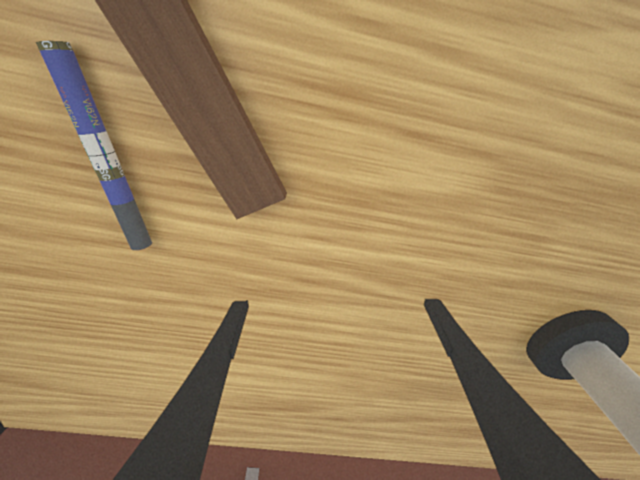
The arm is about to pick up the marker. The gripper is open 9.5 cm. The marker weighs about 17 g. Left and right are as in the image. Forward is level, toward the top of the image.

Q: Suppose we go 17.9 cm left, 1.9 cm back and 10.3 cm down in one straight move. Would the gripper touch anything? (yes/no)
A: yes
